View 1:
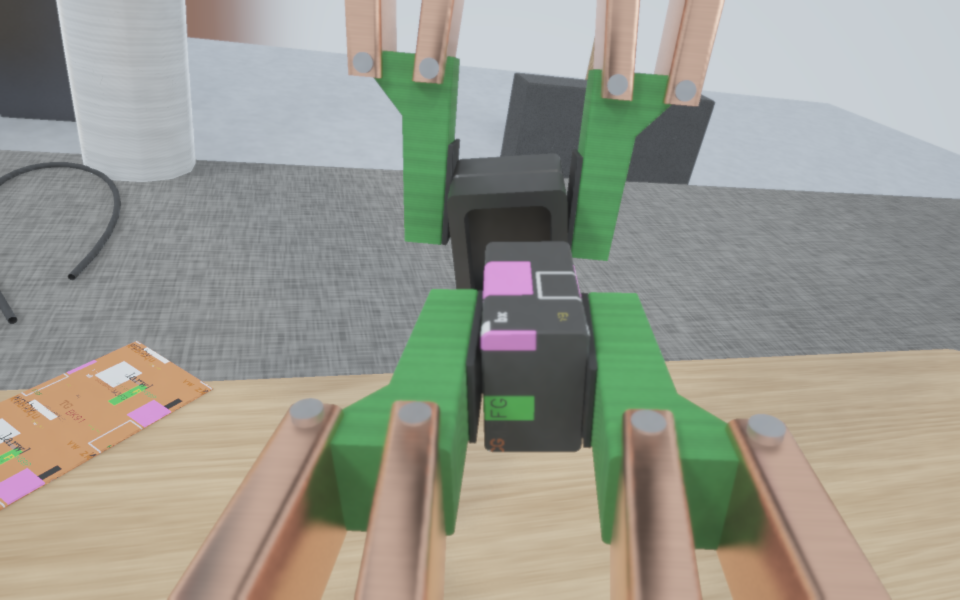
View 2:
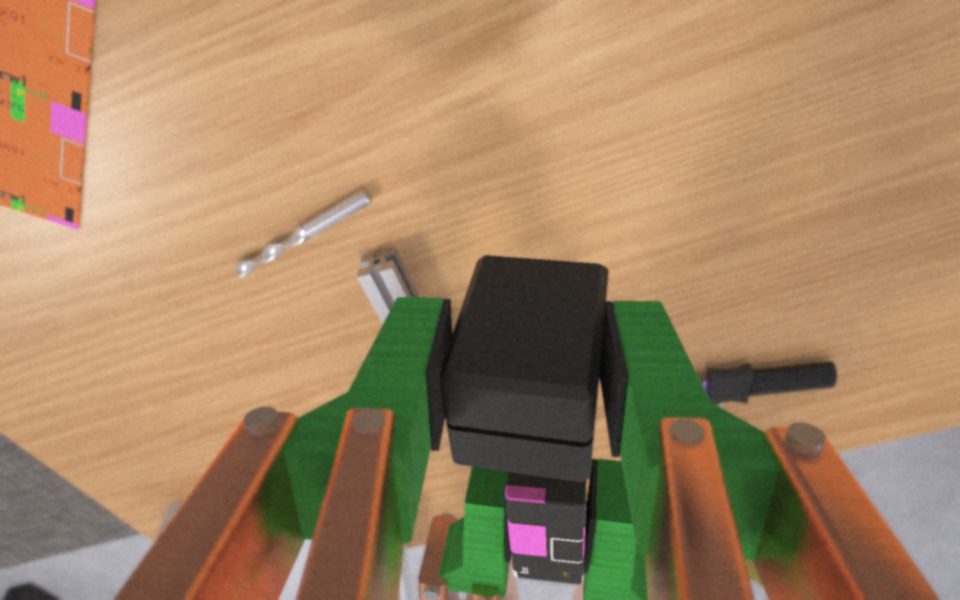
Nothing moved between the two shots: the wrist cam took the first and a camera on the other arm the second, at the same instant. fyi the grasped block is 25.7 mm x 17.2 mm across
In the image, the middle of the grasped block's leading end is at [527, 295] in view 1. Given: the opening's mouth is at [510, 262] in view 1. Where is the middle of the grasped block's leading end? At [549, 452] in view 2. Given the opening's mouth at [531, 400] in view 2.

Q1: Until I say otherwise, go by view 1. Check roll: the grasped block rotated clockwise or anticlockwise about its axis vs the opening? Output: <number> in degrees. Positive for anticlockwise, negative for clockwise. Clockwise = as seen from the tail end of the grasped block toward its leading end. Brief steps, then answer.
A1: Across its leading end, its midline runs from [486, 296] to [567, 295]
Matched to the opening, that would run from [486, 297] to [567, 293]
So it's rolled about 3° clockwise
=> -3
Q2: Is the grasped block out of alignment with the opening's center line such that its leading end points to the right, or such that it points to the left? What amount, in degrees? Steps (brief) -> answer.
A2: Leading end at [527, 295]
30 mm back along its center line: [533, 381]
If it were straight, that would be at [529, 386]
The difference has a component of 3.6 px to the right
At about 5.77 px/mm, that's 3.6 / 5.77 = 0.6 mm
Its tail end leans asin(0.6 / 30) = 1° that way, so its leading end points to the left
=> Left, 1 deg
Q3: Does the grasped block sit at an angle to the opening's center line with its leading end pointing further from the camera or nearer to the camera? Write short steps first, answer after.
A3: If it were straight, the grasped block would be seen about 32° from end-on
It's seen about 30° from end-on
Its tail end leans 32 - 30 = 2° nearer to the camera, so its leading end points further from the camera
=> Further
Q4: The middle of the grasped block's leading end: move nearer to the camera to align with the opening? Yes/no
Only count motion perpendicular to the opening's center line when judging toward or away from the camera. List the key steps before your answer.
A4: View 1: leading end at [527, 295], opening at [510, 262]
View 2: leading end at [549, 452], opening at [531, 400]
Let g be the gap along the axis, d the offset away from view 1's camera, and s the offset to the right in view 1
s ≈ 3.8 mm
In view 1 it looks 7.0 mm out along the axis: 0.48 g + 0.88 d - 0.02 s = 7.0
In view 2 it looks 11.6 mm out along the axis: 0.63 g - 0.77 d + 0.1 s = 11.6
Solving: g = 16.6 mm, d = -1.0 mm
=> No
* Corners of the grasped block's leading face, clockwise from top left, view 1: [485, 241], [570, 240], [564, 345], [487, 345]
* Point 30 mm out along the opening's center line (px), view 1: [508, 336]
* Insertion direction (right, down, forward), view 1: [0.05, -0.53, 0.84]
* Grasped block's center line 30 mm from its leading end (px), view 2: [550, 525]
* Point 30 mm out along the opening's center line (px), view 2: [533, 479]
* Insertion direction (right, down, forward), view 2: [-0.07, -0.74, -0.67]
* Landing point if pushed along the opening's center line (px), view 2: [549, 406]
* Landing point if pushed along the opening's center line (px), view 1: [526, 258]
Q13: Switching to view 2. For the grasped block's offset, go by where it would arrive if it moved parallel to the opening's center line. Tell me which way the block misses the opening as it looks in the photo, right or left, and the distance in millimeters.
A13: Right, 3.6 millimeters
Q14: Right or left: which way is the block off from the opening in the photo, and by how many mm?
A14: Right, 3.6 mm
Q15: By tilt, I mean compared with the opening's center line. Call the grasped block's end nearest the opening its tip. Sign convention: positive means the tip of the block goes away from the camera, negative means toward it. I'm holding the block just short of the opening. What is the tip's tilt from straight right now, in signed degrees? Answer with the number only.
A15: 2
